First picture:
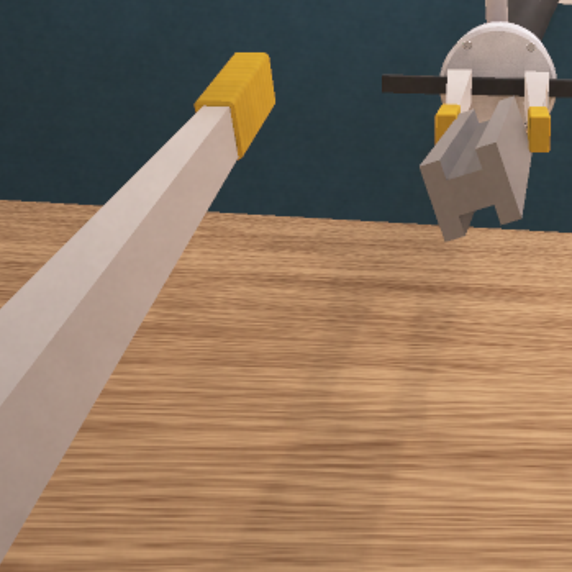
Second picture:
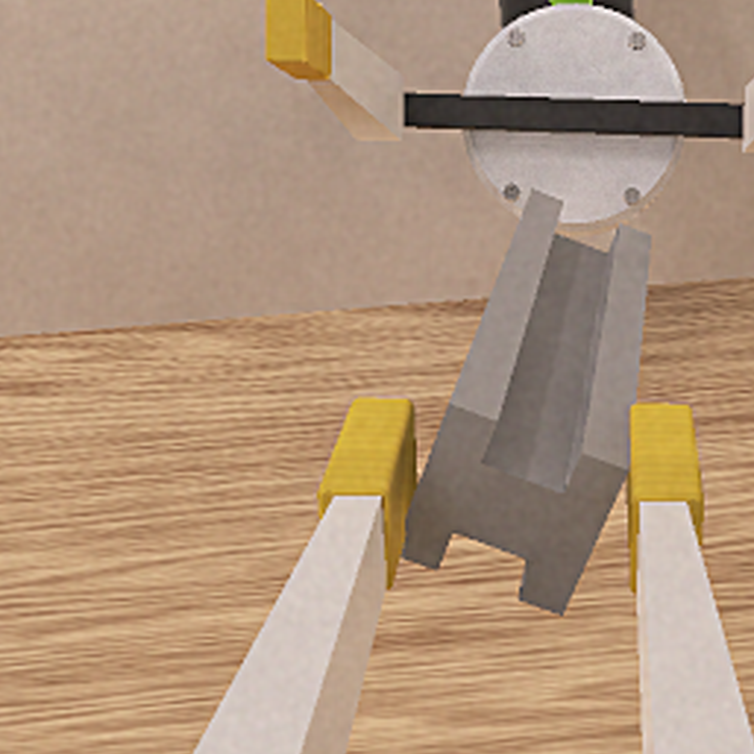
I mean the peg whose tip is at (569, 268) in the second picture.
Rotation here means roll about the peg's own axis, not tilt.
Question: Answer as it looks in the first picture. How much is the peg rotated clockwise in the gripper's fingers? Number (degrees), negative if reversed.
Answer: -19.9
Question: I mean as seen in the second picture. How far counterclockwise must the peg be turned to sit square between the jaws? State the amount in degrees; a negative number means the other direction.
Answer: 19.9
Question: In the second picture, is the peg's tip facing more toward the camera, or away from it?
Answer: Away
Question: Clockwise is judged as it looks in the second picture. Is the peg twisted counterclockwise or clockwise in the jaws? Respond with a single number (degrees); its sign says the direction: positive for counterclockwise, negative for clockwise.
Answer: -19.9
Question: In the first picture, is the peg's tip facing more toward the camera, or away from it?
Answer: Toward
